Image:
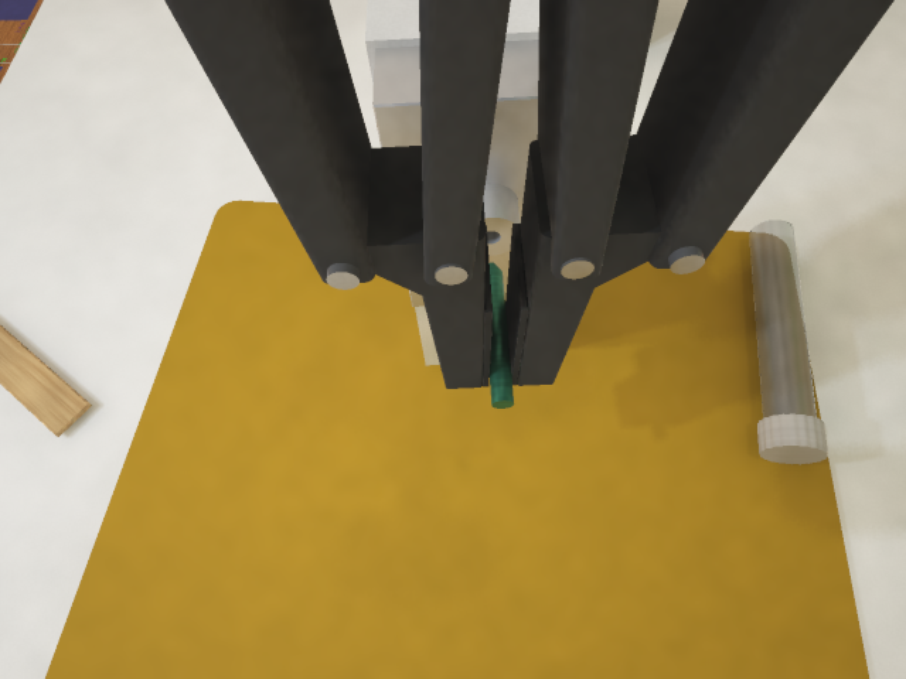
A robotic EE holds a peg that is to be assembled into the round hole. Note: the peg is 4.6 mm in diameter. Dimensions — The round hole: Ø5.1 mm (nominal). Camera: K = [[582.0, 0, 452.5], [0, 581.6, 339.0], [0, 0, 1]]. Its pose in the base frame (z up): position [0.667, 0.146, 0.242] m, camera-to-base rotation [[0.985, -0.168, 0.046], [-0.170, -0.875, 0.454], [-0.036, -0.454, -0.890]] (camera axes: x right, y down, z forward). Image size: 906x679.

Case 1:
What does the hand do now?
It's lined up and straight, so guide it straight in.
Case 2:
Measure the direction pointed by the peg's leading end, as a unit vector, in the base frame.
[0.14, 0.99, 0.00]
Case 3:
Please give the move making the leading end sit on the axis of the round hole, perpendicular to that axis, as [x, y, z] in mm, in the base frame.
[0.1, 0.0, 0.2]
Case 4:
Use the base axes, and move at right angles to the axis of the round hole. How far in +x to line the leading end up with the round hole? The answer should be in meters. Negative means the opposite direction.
0.000
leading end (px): [491, 263]
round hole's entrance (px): [490, 237]
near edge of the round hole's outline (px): [489, 231]
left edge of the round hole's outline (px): [479, 238]
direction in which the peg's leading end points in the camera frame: [-0.03, -0.89, 0.46]
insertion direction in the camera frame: [-0.03, -0.89, 0.46]
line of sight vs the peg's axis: 55.6 deg
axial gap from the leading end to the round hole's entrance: 0.007 m
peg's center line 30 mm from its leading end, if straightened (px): [500, 383]
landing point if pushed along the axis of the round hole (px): [489, 238]
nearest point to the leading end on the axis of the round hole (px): [492, 263]
